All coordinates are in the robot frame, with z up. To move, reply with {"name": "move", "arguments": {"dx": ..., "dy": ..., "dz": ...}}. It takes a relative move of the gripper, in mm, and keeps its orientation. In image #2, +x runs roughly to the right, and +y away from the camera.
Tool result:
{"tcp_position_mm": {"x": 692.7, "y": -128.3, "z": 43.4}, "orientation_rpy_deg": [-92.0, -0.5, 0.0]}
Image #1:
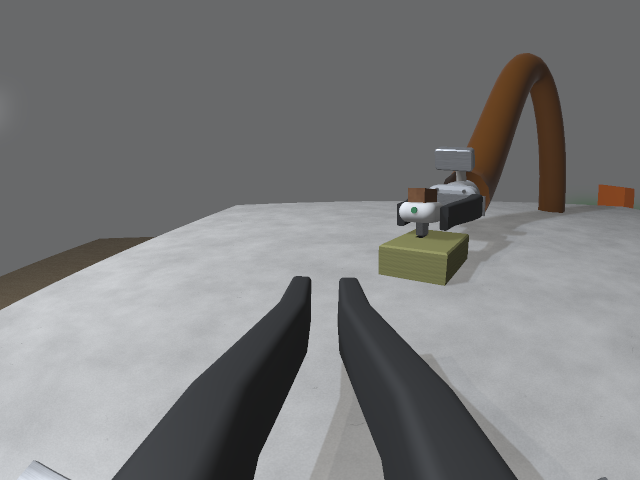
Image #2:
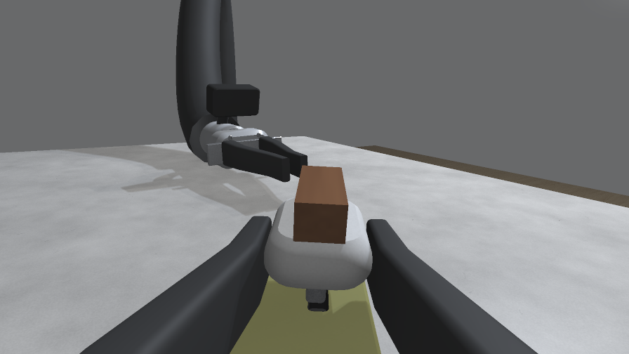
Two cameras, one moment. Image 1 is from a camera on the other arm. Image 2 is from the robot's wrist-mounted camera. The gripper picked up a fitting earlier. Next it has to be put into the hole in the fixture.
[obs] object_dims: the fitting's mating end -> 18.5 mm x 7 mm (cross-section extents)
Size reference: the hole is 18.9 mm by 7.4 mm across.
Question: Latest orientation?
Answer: [-92.0, -0.5, 0.0]

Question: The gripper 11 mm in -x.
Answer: {"name": "move", "arguments": {"dx": -11.0, "dy": 0.0, "dz": 0.0}}

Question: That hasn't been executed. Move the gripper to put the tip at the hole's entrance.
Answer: {"name": "move", "arguments": {"dx": 1.0, "dy": -2.3, "dz": -1.9}}
